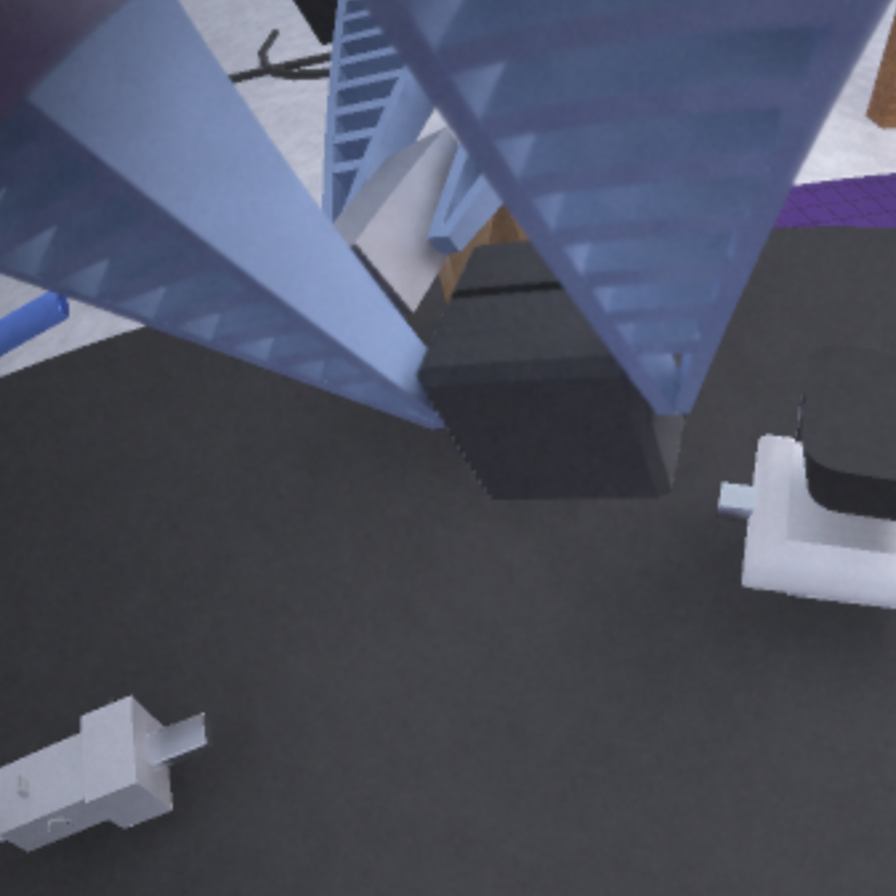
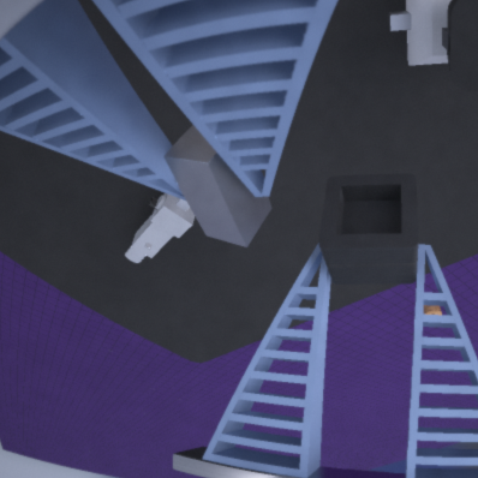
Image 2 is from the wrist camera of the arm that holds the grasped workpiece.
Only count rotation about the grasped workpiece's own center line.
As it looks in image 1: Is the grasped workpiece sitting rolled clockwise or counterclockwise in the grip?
counterclockwise
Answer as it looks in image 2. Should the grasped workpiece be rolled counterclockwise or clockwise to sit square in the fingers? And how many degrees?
counterclockwise, 18°
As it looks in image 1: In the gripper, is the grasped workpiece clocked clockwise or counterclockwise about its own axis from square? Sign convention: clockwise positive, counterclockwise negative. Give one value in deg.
-18
